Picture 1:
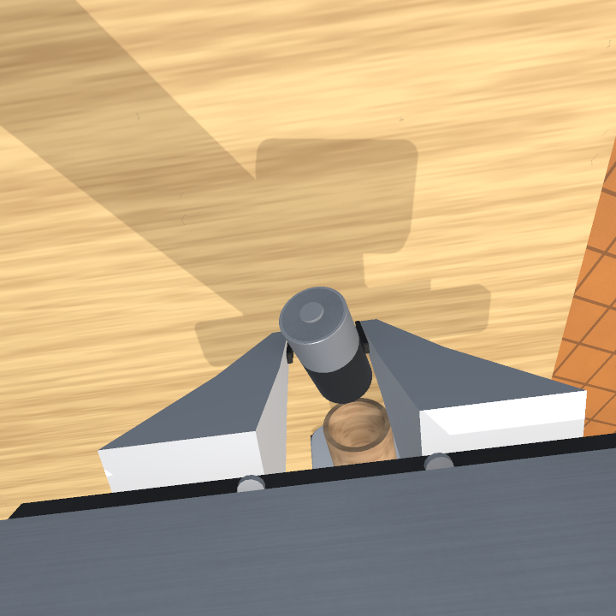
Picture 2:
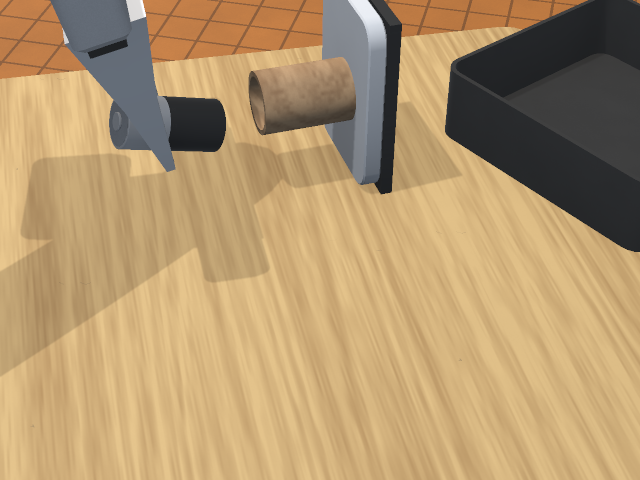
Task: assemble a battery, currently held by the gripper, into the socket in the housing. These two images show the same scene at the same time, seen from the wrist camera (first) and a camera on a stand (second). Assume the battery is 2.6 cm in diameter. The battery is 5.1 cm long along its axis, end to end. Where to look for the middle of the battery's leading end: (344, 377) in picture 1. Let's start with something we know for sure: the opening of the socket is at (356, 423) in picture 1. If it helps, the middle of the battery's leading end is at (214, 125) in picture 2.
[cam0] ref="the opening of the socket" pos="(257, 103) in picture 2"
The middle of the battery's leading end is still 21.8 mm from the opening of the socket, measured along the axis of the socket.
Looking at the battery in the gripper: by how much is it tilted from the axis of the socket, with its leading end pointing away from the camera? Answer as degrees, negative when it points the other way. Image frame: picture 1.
+17
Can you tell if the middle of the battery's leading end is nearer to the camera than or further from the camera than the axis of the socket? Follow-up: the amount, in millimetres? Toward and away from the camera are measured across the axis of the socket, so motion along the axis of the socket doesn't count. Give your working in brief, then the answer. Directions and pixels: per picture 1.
Picture 1: leading end at (344, 377), socket at (356, 423)
Picture 2: leading end at (214, 125), socket at (257, 103)
Let g be the gap along the axis, d the offset away from picture 1's camera, and s the offset to the right in picture 1
s ≈ -0.4 mm
In picture 1 it looks 20.6 mm out along the axis: 0.66 g + 0.75 d = 20.6
In picture 2 it looks 22.1 mm out along the axis: 0.98 g + 0.12 d + 0.19 s = 22.1
Solving: g = 21.6 mm, d = 8.5 mm
Answer: 8.5 mm further
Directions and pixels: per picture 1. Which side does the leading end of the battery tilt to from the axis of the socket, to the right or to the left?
Right
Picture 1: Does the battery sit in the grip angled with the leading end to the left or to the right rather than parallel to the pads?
Right
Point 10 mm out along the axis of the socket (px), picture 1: (352, 408)
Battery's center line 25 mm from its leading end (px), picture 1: (329, 349)
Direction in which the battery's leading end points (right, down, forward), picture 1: [0.30, 0.60, 0.74]
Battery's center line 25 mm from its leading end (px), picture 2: (167, 123)
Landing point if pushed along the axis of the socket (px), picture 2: (257, 118)
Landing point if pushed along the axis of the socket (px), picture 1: (352, 410)
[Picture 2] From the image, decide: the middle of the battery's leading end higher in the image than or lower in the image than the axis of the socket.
Lower
